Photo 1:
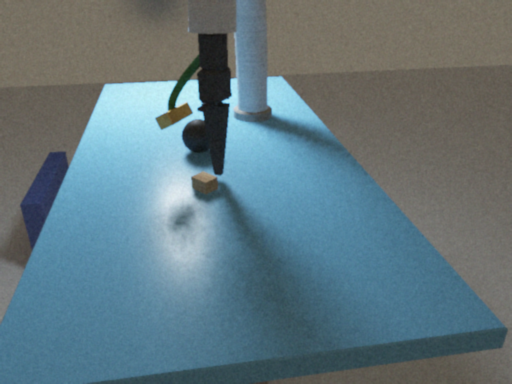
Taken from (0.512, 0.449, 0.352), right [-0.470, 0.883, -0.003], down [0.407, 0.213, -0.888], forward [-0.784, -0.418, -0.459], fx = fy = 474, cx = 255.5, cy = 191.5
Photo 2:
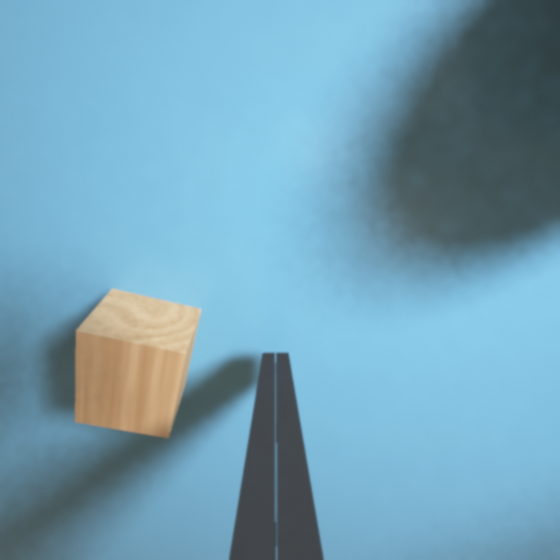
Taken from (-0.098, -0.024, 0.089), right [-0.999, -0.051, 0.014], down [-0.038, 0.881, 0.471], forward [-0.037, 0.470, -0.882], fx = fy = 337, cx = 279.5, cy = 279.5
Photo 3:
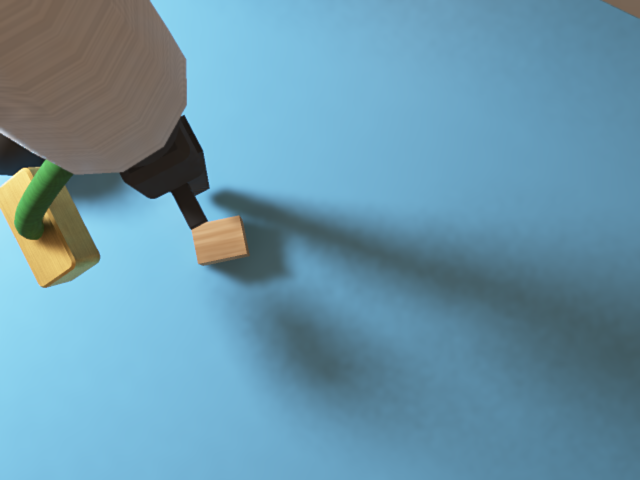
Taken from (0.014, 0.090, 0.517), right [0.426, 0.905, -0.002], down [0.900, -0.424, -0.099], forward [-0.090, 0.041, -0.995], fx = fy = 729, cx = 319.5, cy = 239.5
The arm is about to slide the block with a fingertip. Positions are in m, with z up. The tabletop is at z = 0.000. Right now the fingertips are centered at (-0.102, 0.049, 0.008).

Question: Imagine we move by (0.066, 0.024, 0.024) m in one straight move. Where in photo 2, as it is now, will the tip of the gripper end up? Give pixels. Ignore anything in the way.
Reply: (31, 485)

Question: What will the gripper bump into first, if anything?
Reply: The block

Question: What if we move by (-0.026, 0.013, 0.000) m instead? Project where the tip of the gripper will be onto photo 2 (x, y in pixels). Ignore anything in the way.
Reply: (350, 397)

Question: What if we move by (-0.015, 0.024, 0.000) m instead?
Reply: (314, 418)

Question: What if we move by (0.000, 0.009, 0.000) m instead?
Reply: (274, 386)

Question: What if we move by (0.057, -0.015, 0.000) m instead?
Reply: (79, 319)

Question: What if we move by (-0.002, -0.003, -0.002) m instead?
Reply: (281, 355)
